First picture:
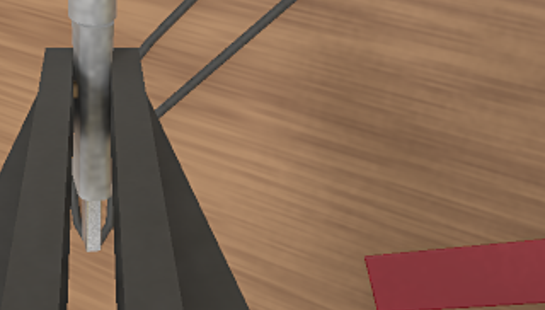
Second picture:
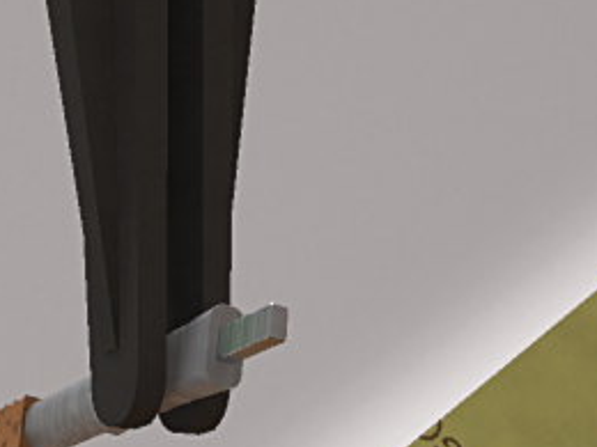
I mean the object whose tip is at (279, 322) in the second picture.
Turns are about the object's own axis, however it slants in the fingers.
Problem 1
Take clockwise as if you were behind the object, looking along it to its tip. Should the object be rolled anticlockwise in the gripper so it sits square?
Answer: no
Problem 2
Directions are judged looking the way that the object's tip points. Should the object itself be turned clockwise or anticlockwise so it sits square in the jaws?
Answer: clockwise
